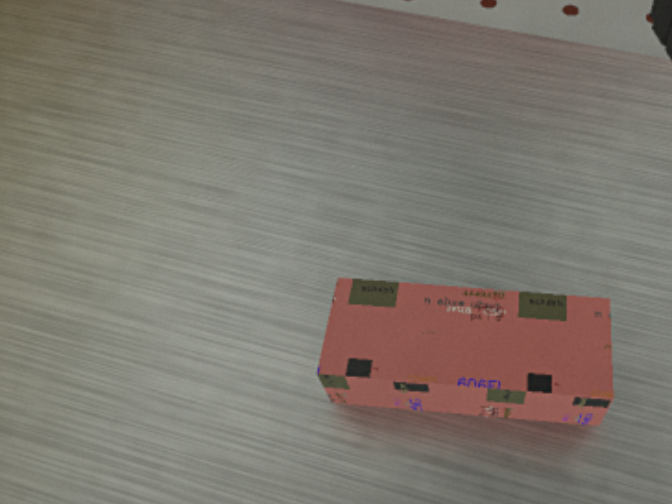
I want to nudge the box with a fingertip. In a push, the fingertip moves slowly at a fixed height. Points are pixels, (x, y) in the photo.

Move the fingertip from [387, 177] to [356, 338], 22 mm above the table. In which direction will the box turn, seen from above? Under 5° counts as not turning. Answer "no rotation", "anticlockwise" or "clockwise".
anticlockwise
